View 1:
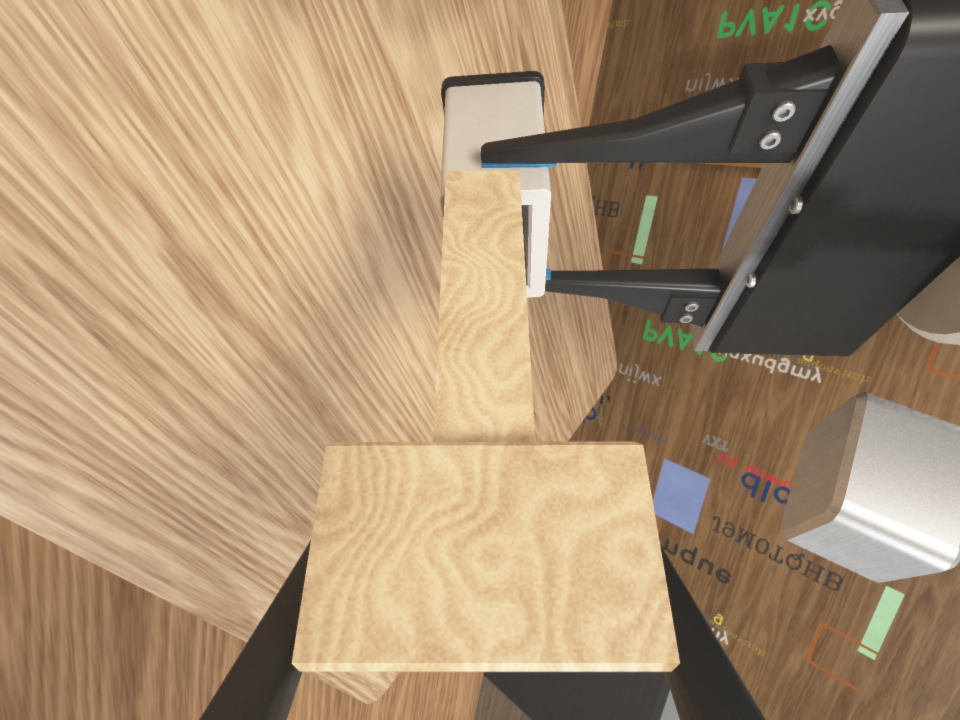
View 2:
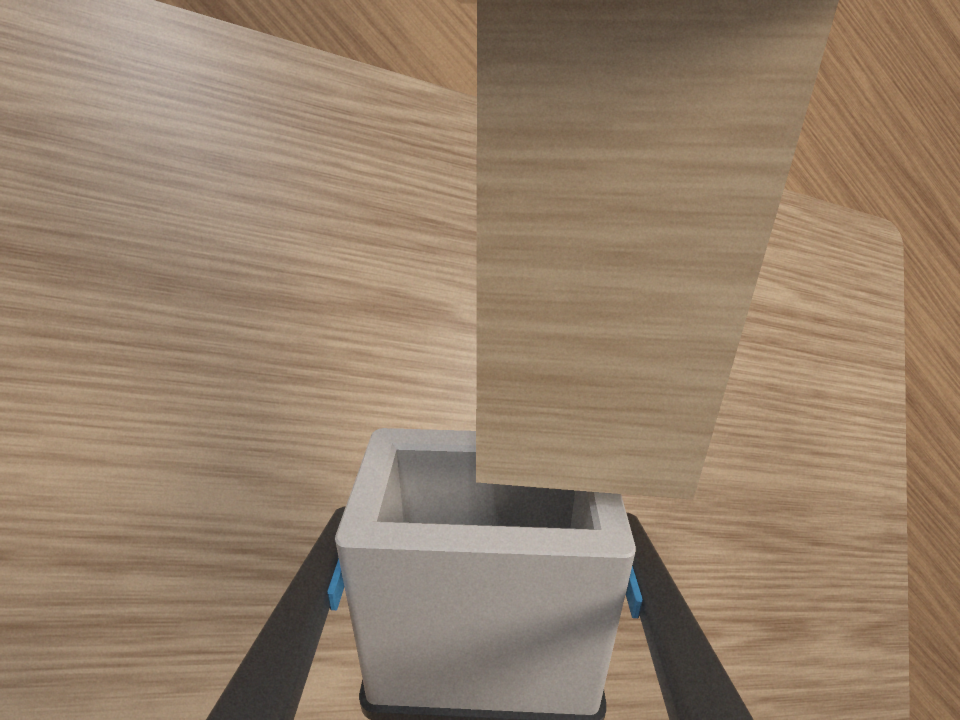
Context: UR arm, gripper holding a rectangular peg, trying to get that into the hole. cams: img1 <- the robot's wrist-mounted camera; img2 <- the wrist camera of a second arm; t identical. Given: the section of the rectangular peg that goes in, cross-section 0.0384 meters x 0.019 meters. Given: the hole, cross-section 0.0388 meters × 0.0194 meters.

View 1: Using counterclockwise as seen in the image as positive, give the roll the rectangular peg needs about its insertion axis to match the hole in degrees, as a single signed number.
4
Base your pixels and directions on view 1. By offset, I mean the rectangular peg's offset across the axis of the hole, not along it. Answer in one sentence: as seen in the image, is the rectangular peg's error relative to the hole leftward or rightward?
Its error is leftward.
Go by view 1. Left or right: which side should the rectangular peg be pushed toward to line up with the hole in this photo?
right
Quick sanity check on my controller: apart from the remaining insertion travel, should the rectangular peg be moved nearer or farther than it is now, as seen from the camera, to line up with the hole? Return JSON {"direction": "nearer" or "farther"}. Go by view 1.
{"direction": "farther"}
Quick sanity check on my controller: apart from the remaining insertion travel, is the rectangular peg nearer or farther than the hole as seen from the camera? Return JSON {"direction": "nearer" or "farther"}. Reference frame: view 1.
{"direction": "nearer"}
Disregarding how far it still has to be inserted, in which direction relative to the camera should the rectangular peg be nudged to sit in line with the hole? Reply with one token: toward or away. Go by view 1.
away
